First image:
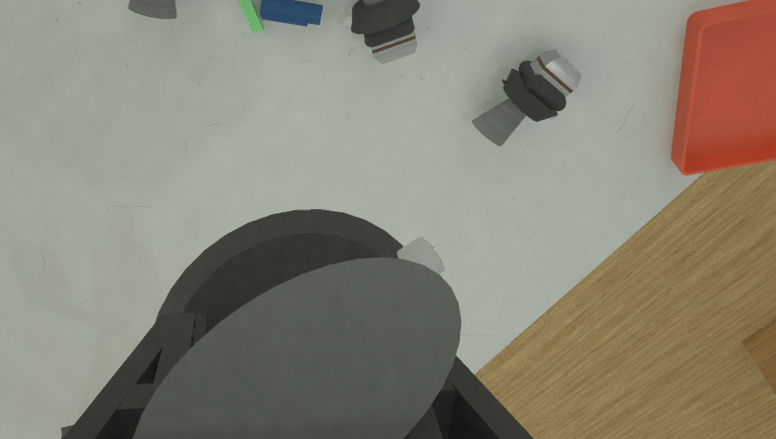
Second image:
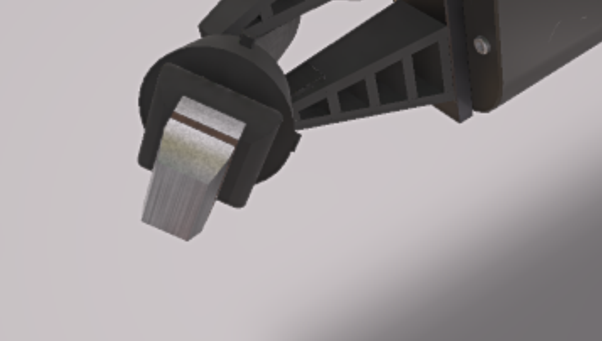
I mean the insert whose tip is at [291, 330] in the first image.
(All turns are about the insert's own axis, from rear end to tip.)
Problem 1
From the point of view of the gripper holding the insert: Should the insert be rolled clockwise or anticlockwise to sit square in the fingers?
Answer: Clockwise

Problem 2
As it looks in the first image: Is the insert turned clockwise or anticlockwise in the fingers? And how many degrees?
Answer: 30 degrees anticlockwise

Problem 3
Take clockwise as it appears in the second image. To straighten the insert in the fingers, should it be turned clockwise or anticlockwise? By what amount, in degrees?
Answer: 30 degrees anticlockwise
